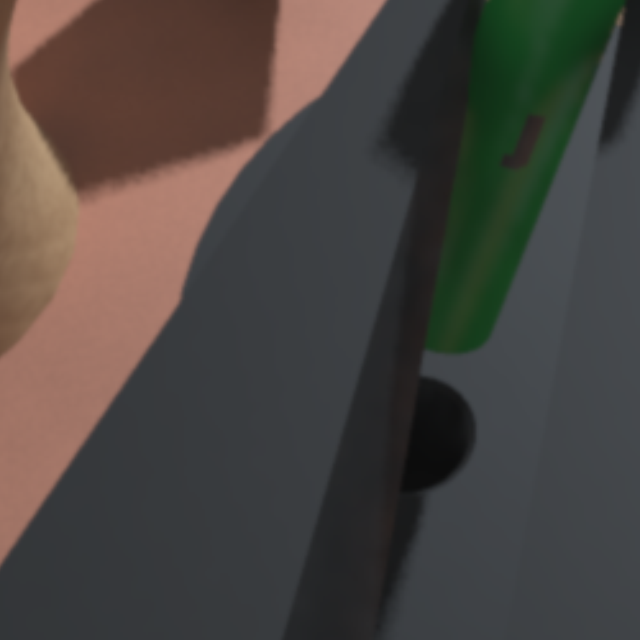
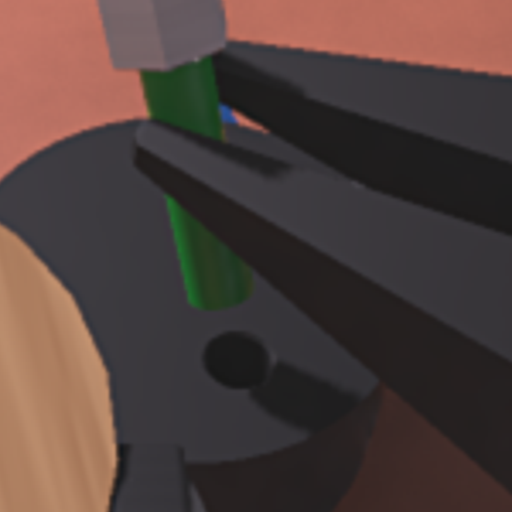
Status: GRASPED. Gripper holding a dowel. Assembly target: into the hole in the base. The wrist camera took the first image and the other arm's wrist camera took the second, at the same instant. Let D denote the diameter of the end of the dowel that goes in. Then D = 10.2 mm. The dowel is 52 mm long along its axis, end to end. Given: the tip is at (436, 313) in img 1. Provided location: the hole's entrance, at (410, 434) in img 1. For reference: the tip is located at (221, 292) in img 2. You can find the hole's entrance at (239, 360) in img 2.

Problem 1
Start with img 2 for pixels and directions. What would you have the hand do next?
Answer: Swing the dowel's top 17° right and 20° closer to the camera, pivoting on its tip. Move the dowel 4 mm right and 3 mm closer to the camera. Then guide it straight in.
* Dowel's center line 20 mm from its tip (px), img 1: (509, 122)
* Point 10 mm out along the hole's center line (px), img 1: (407, 376)
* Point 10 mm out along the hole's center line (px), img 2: (245, 321)
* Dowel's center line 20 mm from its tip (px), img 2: (197, 174)
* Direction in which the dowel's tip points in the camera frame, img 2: [0.23, 0.84, 0.49]
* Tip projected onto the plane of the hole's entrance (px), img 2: (215, 343)
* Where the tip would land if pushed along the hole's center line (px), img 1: (437, 389)
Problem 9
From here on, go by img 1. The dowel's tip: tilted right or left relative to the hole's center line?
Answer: Left
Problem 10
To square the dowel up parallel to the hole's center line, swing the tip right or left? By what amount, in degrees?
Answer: 18° right
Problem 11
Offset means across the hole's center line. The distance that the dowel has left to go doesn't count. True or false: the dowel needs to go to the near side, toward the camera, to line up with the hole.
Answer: True
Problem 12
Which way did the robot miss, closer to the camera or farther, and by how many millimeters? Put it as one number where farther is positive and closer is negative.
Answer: +4 mm
